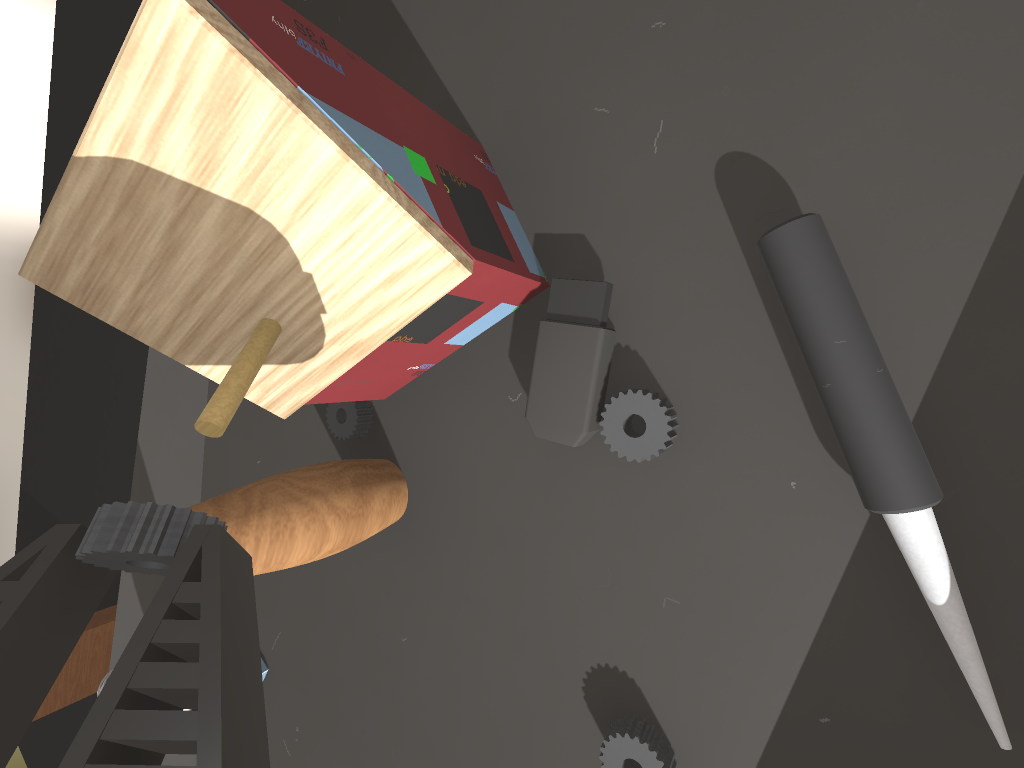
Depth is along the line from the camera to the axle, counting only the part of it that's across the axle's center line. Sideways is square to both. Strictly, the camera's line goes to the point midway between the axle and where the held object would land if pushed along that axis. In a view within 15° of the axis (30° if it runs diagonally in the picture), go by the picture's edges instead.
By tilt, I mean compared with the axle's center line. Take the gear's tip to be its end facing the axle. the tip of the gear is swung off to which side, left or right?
left

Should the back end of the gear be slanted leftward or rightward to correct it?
It should be slanted leftward.

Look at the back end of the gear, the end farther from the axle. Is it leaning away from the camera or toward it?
Away

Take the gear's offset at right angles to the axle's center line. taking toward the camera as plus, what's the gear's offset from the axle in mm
-1.8 mm

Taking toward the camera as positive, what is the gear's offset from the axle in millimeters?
-1.8 mm

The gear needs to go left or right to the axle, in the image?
Left

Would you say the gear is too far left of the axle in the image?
No

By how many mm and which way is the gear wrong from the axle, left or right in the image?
1.8 mm right
